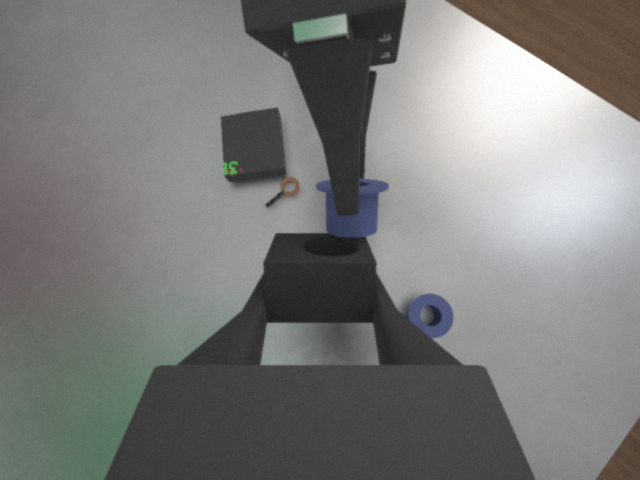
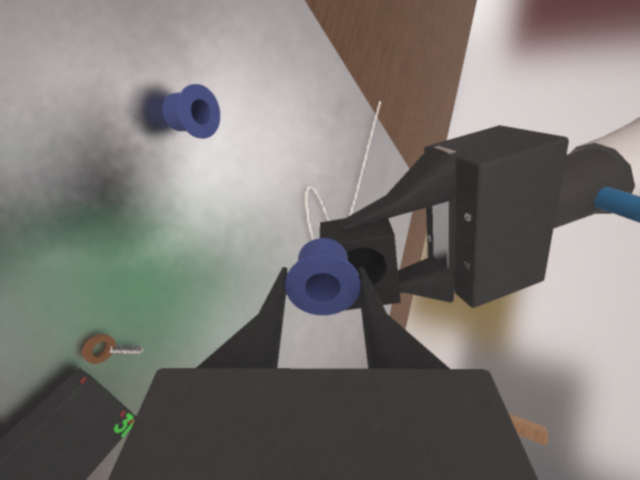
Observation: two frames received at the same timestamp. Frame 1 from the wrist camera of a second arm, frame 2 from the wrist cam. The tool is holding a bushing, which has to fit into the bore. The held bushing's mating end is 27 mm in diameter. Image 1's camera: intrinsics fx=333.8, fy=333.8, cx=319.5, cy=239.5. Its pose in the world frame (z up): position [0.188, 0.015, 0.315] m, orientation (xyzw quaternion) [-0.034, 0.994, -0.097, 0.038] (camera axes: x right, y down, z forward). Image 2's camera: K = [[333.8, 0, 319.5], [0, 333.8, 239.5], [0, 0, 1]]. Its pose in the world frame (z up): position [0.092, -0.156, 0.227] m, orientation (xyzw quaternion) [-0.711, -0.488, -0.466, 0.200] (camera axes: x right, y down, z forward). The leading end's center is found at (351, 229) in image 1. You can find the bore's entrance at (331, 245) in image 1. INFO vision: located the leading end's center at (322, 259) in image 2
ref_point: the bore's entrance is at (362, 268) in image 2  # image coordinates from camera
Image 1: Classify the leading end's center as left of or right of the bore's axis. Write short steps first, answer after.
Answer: Leading end at (351, 229), bore at (331, 245)
Gap along the axis ≈ 1.7 mm
Pushed straight in, it lands at (351, 232)
Its miss has a component of 19.2 px right
Scale that way ≈ 2.0 px/mm
Offset = 19.2 / 2.0 = 9.6 mm
=> Right

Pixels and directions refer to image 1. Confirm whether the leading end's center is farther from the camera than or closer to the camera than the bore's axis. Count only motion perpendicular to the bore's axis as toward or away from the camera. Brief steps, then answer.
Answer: Image 1: leading end at (351, 229), bore at (331, 245)
Image 2: leading end at (322, 259), bore at (362, 268)
Let g be the gap along the axis, d the offset away from image 1's camera, and s the offset to the right in image 1
s ≈ 9.6 mm
In image 1 it looks 8.7 mm out along the axis: 0.94 g + 0.34 d - 0.01 s = 8.7
In image 2 it looks -20.2 mm across the axis (right is positive): -1.0 d + 0.09 s = -20.2
Solving: g = 1.7 mm, d = 21.1 mm
=> Farther

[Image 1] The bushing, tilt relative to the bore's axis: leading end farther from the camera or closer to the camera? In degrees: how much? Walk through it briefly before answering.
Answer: Leading end at (351, 229)
10 mm back along its center line: (351, 211)
If it were straight, that would be at (352, 211)
The difference has a component of 0.0 px farther from the camera
At about 0.46 px/mm, that's 0.0 / 0.46 = 0.0 mm
Its back end leans asin(0.0 / 10) = 0° that way
=> 0°
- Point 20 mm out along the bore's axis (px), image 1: (332, 204)
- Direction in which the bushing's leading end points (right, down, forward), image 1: [0.01, 0.95, 0.32]
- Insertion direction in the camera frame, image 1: [0.00, 0.95, 0.32]
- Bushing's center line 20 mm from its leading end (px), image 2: (322, 282)
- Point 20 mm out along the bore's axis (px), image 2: (366, 290)
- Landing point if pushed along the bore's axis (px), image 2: (322, 257)

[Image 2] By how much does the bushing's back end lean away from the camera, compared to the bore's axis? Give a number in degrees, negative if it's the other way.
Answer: 1

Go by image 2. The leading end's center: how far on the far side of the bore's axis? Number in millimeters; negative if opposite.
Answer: -9.5

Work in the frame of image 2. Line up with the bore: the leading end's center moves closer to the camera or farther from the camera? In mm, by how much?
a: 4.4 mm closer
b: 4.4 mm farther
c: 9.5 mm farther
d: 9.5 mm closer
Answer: c
